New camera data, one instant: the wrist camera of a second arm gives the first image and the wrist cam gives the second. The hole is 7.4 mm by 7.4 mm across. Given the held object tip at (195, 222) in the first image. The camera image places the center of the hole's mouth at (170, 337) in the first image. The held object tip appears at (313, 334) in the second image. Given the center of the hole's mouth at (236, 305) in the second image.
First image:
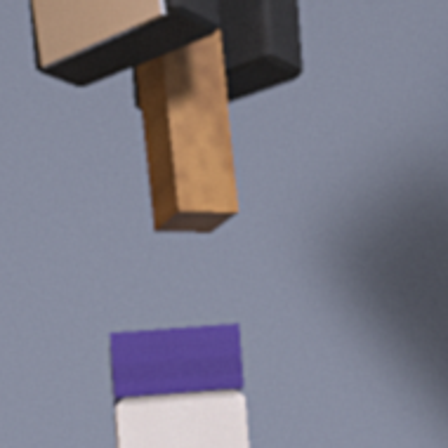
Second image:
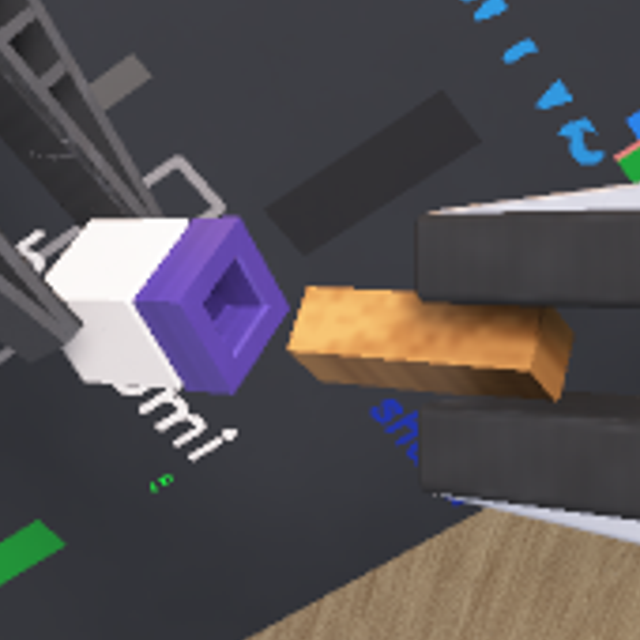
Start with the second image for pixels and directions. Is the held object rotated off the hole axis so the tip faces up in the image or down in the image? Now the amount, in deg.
up, 1°
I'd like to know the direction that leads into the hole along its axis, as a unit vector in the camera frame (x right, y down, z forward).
[-0.73, 0.01, 0.69]
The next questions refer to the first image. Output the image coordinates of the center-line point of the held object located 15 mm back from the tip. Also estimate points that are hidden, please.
(181, 86)
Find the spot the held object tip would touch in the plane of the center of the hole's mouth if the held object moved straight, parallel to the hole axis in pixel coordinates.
(204, 335)
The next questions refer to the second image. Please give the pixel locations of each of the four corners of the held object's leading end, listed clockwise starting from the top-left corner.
(307, 286), (339, 318), (320, 381), (286, 350)
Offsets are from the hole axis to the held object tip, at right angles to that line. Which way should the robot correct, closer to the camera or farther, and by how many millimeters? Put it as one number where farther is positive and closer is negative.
+2.7 mm
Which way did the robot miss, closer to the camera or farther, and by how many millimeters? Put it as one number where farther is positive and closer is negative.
-2.7 mm
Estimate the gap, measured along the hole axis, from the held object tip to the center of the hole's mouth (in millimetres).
12.4 mm
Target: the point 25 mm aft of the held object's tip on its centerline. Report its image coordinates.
(548, 351)
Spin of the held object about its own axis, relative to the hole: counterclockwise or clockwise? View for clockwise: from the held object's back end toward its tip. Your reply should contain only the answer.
counterclockwise
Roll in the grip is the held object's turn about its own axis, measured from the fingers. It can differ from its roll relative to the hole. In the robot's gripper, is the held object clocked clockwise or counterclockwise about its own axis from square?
clockwise
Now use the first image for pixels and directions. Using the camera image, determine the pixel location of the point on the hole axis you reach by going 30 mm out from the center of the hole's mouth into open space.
(148, 60)
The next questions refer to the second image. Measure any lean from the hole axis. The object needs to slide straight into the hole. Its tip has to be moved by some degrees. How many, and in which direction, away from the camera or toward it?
3 degrees, away from the camera.
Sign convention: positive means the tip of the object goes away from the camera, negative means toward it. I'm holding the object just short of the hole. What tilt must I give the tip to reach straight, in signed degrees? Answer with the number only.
3
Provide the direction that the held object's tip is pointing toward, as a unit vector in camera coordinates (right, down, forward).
[-0.76, -0.01, 0.65]
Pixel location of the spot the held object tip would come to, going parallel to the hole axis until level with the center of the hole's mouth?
(219, 329)
